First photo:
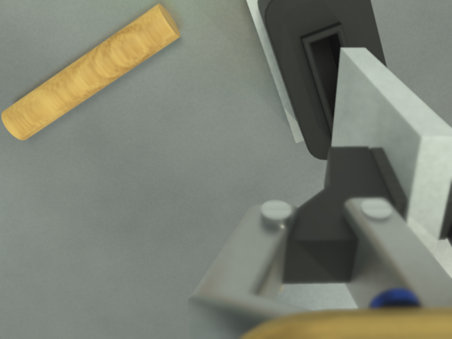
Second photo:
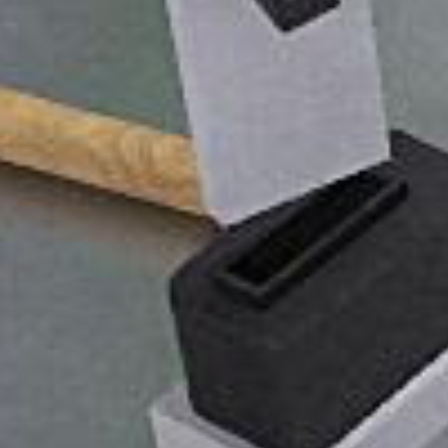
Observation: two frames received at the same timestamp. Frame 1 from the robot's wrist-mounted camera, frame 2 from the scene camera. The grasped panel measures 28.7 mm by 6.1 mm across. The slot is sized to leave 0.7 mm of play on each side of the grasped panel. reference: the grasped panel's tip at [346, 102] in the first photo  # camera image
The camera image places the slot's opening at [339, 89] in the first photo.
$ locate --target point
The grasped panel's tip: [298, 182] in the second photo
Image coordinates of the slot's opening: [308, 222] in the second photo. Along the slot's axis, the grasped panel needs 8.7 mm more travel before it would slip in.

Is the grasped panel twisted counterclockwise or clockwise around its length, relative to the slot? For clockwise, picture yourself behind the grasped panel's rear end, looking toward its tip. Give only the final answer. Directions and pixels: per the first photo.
clockwise
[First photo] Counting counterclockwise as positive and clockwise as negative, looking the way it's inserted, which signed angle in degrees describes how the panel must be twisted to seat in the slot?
21°
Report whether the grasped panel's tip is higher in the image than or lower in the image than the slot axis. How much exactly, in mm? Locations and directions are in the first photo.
1 mm lower
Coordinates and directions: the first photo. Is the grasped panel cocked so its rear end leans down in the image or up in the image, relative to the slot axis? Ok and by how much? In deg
0 degrees
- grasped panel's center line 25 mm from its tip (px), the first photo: [372, 140]
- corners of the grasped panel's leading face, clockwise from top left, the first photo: [340, 47], [364, 47], [352, 152], [330, 152]
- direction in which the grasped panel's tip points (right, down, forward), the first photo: [-0.02, -0.45, 0.89]
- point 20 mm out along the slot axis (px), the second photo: [292, 124]
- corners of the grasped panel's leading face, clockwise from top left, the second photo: [204, 207], [372, 138], [391, 158], [222, 228]
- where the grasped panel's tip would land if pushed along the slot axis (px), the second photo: [305, 224]
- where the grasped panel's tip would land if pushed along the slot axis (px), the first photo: [339, 92]
